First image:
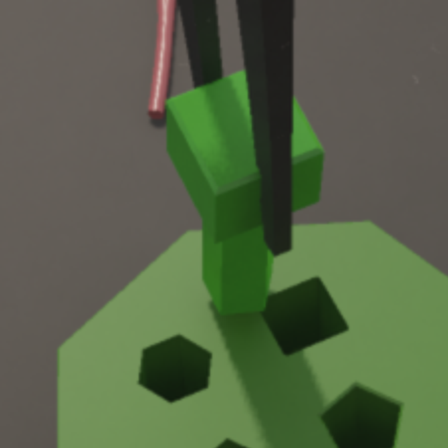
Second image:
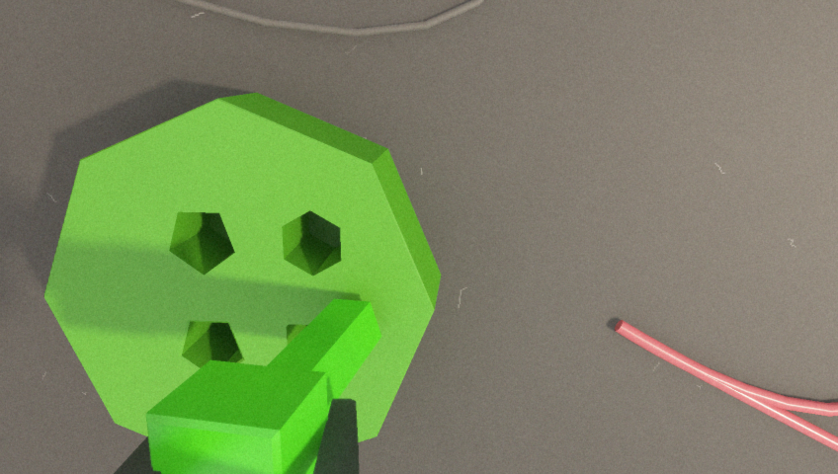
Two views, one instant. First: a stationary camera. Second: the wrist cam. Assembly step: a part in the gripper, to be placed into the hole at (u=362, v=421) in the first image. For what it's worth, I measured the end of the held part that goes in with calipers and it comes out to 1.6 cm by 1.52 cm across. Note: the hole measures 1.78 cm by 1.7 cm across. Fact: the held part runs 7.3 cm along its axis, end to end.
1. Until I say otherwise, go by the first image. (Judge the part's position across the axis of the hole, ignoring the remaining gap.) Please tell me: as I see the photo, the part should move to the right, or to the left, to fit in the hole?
To the right
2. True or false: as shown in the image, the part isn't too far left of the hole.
False
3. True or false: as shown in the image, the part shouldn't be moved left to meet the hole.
True
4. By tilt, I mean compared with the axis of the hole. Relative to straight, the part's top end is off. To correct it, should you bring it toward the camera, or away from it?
away
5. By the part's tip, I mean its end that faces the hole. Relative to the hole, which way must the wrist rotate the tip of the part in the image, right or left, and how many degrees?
Right, 3 degrees
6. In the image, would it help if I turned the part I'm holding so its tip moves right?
Yes
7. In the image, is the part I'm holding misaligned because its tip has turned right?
No
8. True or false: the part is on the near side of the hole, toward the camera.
False
